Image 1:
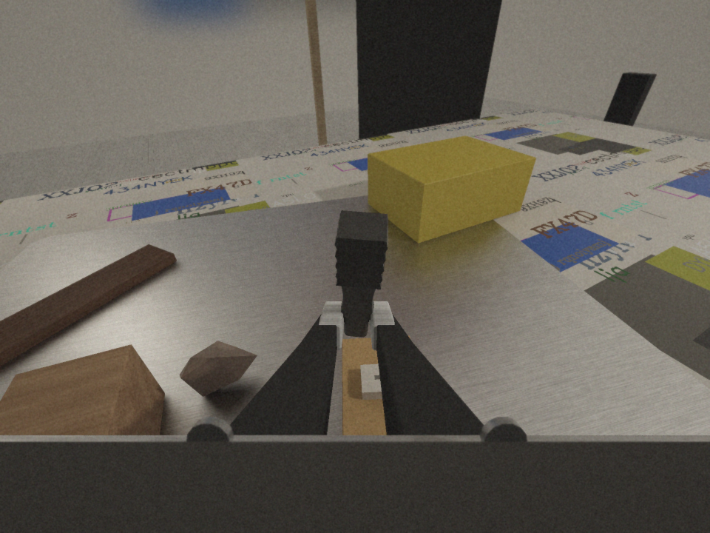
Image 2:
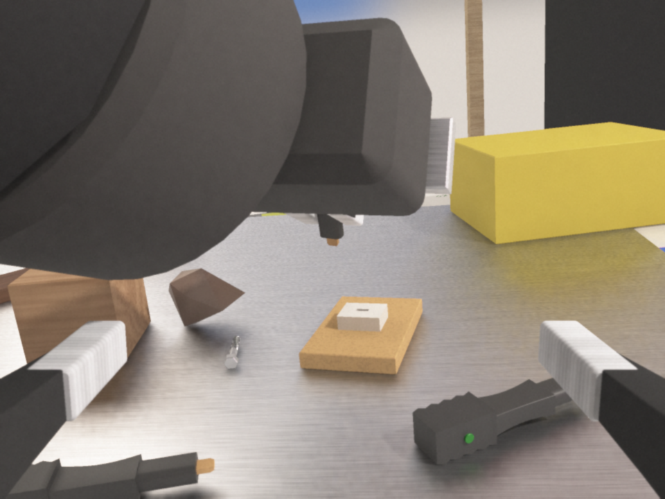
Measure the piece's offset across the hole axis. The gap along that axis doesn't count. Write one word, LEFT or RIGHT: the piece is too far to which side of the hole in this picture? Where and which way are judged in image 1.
LEFT
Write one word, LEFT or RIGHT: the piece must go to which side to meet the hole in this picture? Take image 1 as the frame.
RIGHT
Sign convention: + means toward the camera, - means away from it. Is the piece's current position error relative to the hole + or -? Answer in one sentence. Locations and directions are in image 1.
The error is -.
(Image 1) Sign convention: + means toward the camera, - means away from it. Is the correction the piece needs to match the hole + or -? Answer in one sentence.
The correction is +.
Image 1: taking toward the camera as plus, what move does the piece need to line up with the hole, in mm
+1.3 mm
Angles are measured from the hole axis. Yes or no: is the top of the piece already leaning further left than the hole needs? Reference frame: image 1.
no
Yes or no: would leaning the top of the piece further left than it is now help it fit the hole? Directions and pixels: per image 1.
yes
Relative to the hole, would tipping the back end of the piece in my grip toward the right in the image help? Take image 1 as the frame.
No
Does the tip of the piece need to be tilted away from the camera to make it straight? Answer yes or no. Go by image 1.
no
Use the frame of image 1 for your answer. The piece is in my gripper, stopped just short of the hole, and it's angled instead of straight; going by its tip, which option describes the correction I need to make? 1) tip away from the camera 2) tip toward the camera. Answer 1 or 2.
2
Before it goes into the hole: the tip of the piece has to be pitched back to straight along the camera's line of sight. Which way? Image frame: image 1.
Toward the lens
